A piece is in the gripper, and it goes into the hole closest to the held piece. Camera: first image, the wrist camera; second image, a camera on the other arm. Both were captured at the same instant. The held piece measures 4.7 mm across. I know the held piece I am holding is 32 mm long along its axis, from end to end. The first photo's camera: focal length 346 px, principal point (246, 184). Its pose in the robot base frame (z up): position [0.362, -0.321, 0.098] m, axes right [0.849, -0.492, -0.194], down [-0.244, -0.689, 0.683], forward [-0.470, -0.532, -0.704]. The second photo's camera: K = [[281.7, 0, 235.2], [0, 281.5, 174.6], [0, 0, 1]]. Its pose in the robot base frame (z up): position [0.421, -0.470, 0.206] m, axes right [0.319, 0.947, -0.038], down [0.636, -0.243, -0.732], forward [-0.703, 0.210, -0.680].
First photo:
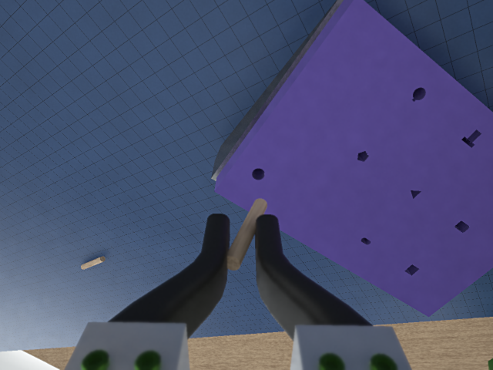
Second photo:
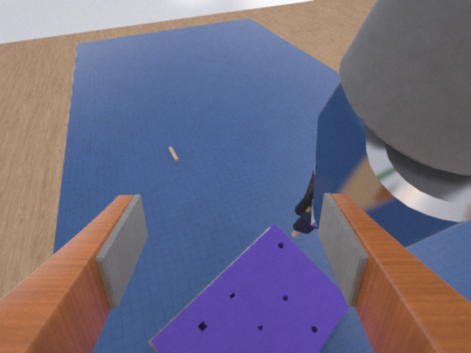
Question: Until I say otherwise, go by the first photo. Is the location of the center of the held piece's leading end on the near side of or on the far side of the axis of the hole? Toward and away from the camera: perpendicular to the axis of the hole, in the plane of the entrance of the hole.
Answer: Near side
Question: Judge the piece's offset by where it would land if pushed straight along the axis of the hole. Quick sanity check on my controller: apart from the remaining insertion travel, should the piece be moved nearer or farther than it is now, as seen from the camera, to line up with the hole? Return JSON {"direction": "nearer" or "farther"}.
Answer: {"direction": "farther"}
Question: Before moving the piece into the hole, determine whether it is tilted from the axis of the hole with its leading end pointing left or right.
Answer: Right
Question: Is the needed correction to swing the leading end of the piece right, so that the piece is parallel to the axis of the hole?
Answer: No
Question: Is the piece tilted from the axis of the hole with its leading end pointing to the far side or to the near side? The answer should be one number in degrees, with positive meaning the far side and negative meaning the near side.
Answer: +1
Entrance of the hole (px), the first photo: (258, 174)
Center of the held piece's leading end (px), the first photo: (260, 204)
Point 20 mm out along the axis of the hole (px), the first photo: (260, 198)
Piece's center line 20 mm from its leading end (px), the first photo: (244, 238)
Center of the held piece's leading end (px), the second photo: (294, 234)
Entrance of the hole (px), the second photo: (281, 245)
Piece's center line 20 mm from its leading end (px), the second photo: (304, 218)
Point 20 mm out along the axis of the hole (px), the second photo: (289, 237)
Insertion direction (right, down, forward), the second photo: [-0.21, 0.53, 0.82]
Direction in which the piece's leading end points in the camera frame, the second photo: [-0.25, 0.73, 0.63]
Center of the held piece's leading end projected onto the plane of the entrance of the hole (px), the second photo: (282, 245)
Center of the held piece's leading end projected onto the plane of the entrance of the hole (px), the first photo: (258, 171)
